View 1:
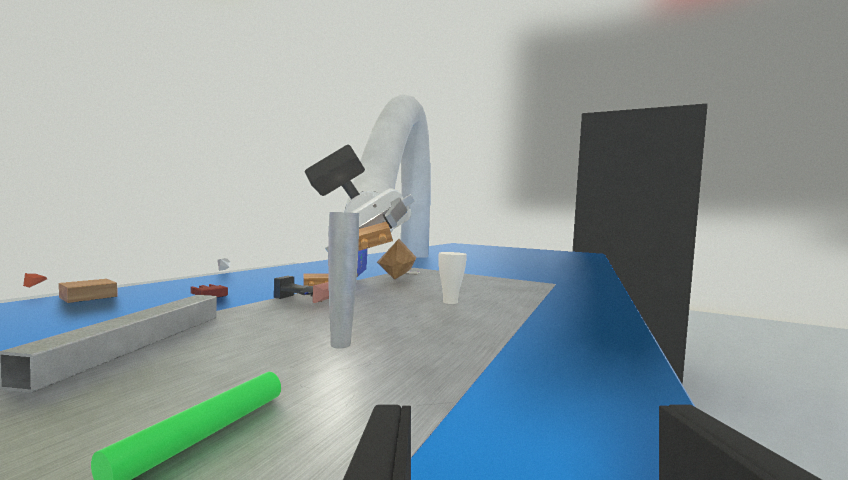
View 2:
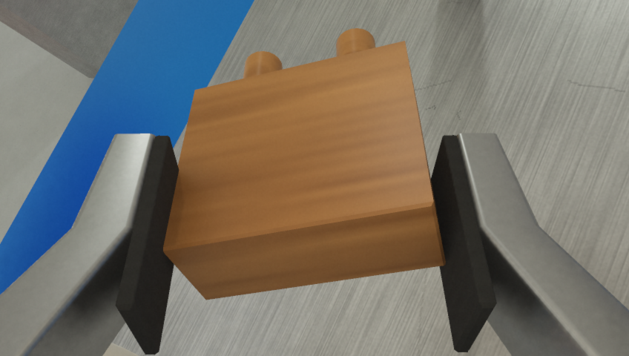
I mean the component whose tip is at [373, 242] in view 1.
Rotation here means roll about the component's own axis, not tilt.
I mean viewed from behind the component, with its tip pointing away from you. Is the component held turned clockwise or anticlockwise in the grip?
anticlockwise
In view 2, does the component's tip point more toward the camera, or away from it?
away
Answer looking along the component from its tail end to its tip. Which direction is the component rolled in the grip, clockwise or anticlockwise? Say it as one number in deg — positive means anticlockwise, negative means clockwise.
17
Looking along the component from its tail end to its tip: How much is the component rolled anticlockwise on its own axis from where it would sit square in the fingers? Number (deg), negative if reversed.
17
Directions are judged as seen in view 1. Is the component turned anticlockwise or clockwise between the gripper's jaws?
clockwise
